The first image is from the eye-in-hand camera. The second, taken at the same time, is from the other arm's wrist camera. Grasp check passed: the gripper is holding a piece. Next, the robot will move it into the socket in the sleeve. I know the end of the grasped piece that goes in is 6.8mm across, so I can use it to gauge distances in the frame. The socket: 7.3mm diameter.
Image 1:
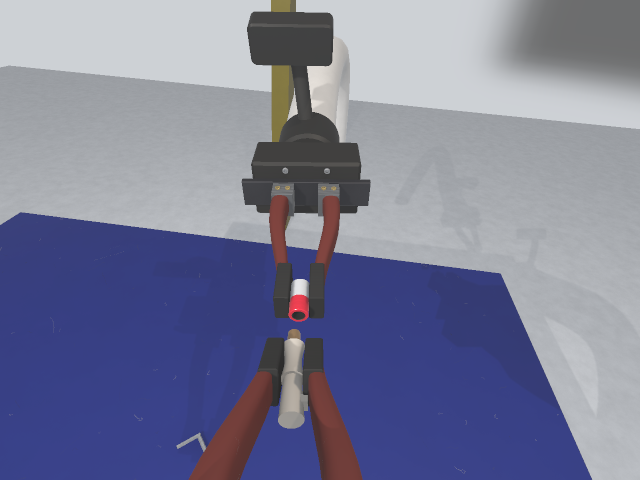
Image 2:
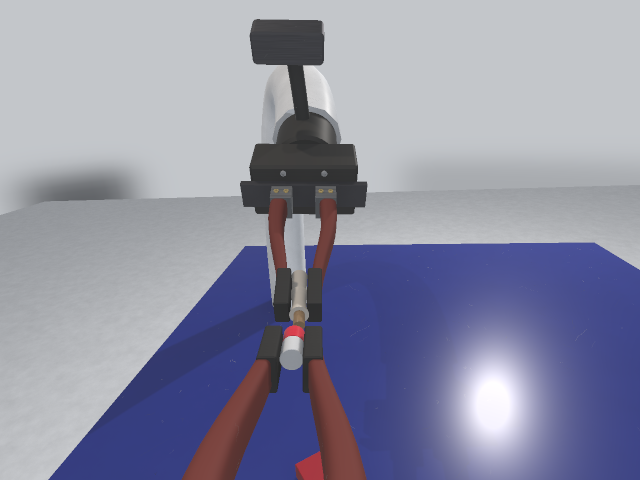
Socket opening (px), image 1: (298, 315)
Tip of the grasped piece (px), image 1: (294, 333)
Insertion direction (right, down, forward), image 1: [0.01, -0.64, 0.77]
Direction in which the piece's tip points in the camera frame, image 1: [-0.04, -0.47, 0.88]
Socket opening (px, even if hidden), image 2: (294, 334)
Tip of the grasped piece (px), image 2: (299, 325)
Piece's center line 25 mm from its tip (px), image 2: (299, 300)
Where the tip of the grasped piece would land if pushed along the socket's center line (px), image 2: (298, 336)
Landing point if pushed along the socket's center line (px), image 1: (295, 316)
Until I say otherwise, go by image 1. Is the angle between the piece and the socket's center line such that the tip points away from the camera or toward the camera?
Away
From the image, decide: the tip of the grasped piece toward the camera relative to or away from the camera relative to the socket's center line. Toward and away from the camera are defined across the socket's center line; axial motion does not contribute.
Away
